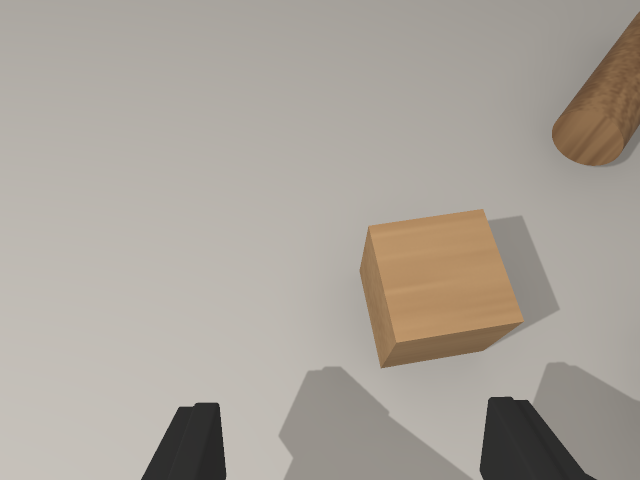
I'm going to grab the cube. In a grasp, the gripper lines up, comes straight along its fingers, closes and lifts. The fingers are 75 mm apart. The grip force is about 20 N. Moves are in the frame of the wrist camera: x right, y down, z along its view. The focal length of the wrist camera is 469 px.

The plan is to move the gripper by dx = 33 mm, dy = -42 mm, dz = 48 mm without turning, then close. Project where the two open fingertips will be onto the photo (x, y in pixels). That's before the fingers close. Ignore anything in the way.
(332, 280) and (524, 277)

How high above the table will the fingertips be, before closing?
21 mm

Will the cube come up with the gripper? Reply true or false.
true
